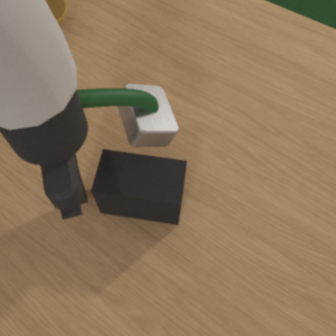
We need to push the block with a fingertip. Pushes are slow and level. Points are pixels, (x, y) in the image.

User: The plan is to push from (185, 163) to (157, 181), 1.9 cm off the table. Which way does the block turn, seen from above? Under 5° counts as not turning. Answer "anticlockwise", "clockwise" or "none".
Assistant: clockwise
